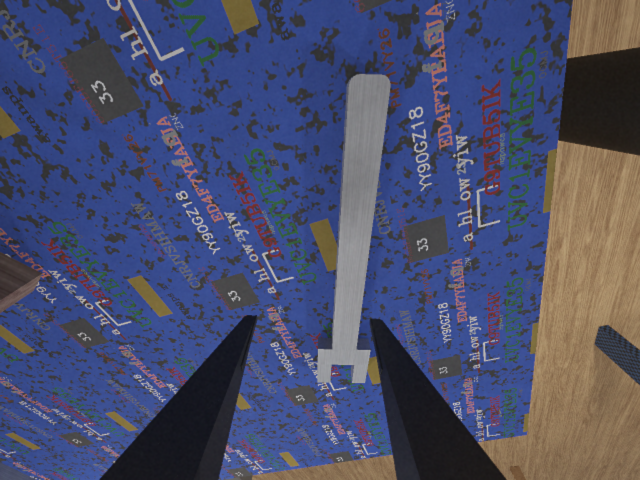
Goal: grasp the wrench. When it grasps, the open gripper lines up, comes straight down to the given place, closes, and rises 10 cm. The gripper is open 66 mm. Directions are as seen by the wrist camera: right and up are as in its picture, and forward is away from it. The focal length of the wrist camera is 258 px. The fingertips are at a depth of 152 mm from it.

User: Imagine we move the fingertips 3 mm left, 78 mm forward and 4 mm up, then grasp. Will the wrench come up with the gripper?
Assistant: No.
